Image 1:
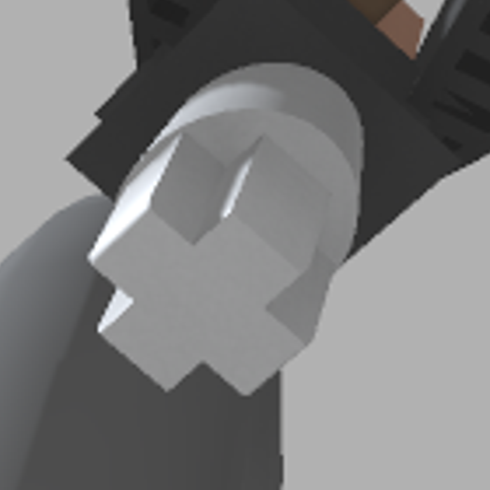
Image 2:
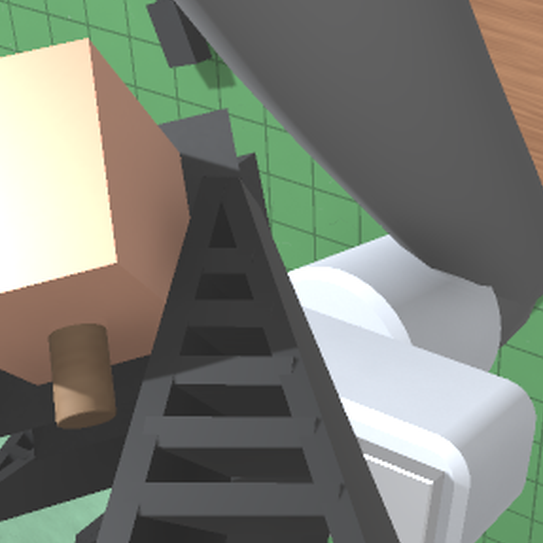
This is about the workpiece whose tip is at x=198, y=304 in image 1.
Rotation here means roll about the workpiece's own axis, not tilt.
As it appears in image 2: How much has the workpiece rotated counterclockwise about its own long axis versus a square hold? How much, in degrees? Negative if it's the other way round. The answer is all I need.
17
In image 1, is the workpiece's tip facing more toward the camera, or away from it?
Toward
